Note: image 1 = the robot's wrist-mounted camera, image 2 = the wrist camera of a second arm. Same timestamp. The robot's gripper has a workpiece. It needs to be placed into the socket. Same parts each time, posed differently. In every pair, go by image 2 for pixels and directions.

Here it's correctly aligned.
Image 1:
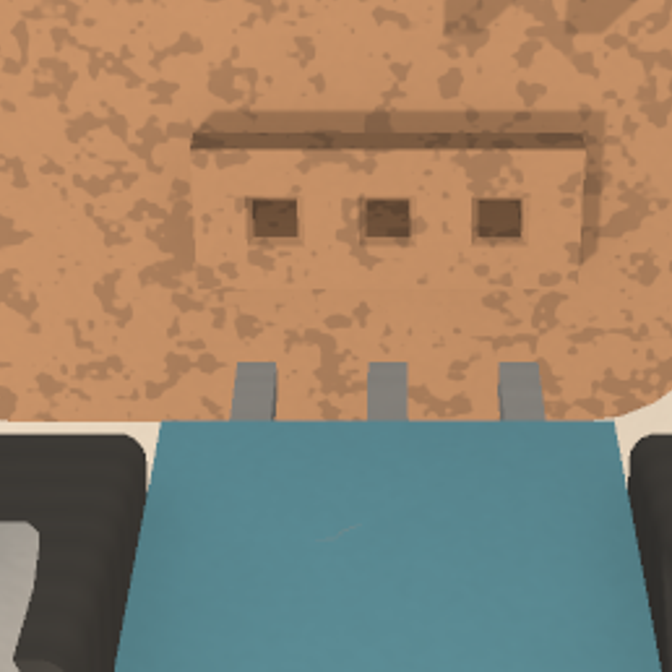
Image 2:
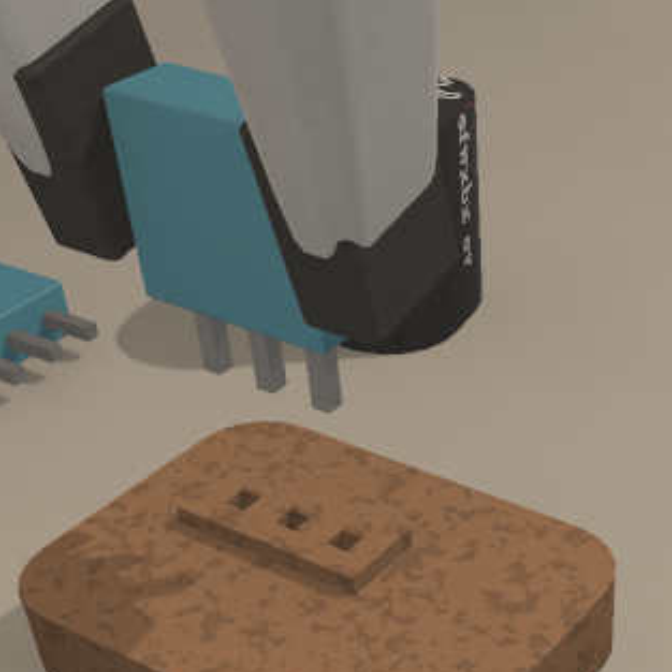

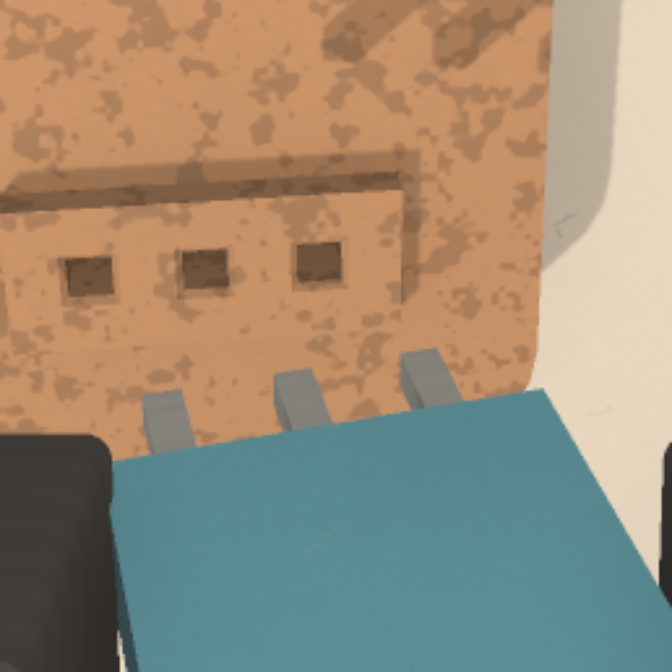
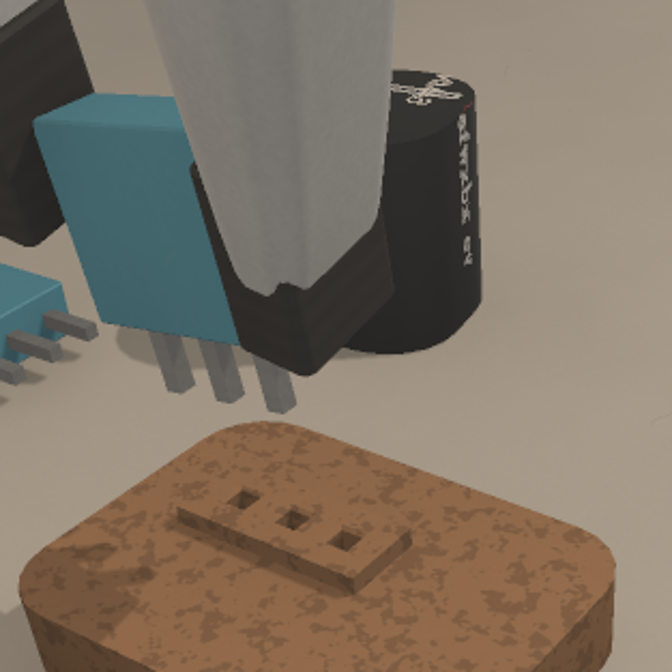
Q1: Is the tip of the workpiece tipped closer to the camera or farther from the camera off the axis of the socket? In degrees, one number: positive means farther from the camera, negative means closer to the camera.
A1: -6
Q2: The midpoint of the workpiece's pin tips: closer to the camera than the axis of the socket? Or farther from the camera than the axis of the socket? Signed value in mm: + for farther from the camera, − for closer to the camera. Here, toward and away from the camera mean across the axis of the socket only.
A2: +2.4
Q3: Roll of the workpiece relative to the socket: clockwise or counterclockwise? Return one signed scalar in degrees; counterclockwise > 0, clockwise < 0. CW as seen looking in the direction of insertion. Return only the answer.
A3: 0
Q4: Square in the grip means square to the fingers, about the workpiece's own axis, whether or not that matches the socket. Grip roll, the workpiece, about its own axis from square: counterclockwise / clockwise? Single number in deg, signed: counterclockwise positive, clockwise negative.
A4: 0
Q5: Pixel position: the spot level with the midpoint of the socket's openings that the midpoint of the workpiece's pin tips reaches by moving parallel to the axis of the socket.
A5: (251, 511)

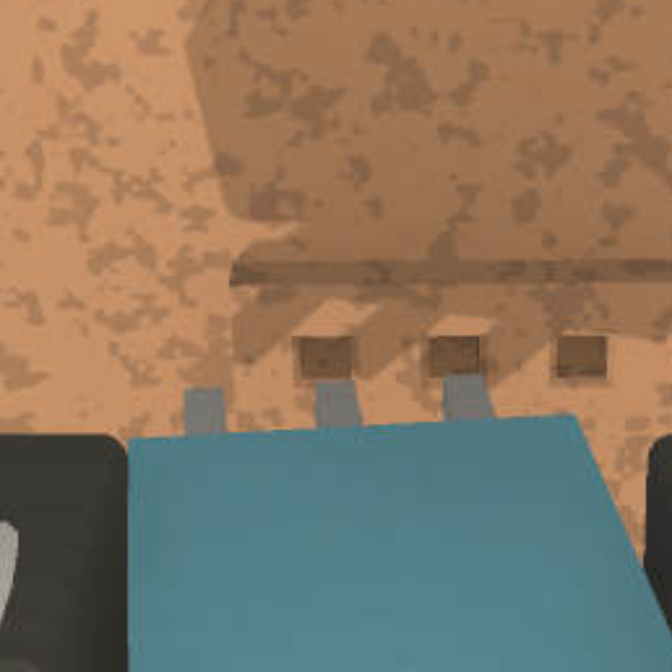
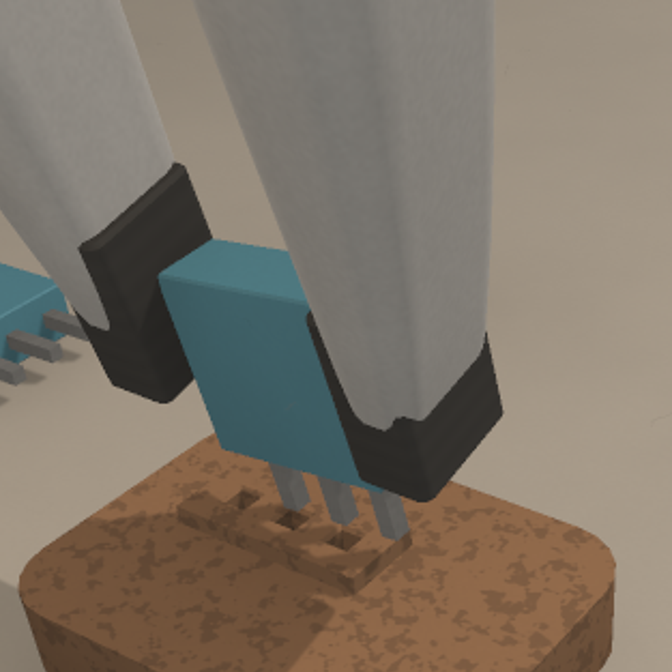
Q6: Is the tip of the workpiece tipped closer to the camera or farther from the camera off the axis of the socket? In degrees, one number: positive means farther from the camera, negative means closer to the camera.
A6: -2
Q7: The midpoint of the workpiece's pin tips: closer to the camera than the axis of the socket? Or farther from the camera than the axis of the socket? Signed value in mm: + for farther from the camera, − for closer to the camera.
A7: -4.2
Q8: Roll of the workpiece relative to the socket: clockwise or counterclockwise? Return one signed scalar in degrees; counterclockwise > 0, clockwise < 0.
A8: -3
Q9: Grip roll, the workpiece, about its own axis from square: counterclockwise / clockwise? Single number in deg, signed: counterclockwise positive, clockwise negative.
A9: -2
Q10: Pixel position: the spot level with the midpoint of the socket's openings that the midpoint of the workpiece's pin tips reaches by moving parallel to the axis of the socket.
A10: (347, 530)
